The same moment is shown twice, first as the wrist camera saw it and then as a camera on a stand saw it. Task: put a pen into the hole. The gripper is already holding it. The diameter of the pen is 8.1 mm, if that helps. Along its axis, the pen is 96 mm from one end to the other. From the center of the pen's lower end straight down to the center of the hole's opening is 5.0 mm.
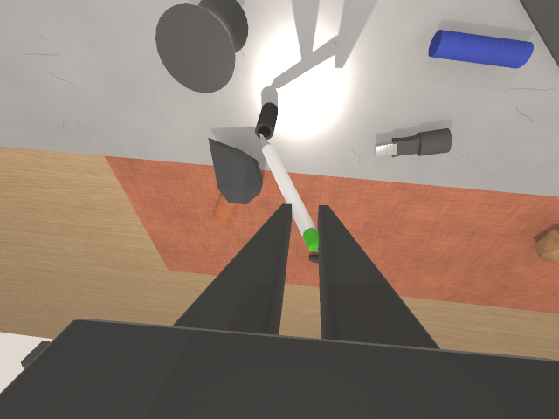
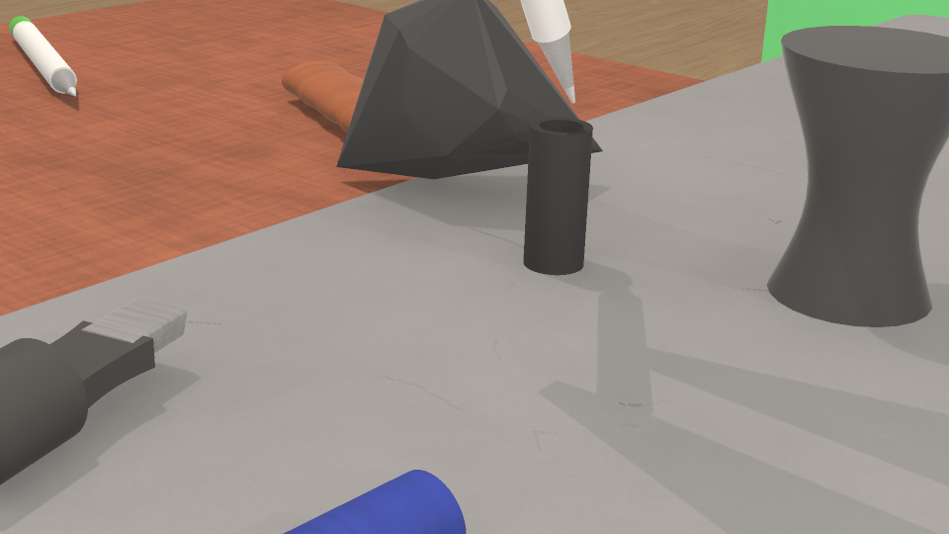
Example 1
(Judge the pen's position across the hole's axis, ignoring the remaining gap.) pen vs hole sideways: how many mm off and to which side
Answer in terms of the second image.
2 mm, right

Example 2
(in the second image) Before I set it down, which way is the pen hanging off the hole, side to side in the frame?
Right

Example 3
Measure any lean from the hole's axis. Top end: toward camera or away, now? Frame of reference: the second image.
toward

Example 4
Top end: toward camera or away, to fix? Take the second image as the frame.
away

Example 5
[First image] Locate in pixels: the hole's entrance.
(264, 131)

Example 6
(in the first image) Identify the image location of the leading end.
(260, 133)

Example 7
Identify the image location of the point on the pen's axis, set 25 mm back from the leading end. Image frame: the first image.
(271, 156)

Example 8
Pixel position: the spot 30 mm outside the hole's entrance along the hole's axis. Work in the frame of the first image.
(257, 157)

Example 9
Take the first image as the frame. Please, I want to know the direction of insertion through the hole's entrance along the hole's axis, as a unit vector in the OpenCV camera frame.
[0.11, -0.73, 0.67]

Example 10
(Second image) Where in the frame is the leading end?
(573, 102)

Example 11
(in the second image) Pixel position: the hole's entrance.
(561, 126)

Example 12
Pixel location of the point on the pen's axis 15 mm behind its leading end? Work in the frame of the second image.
(554, 42)

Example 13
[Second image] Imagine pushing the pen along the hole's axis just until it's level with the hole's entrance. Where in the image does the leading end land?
(572, 125)

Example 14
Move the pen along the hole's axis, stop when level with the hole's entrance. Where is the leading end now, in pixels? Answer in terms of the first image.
(261, 129)

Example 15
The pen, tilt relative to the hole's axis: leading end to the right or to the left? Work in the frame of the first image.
left

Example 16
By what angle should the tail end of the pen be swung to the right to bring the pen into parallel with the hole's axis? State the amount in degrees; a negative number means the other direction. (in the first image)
-25
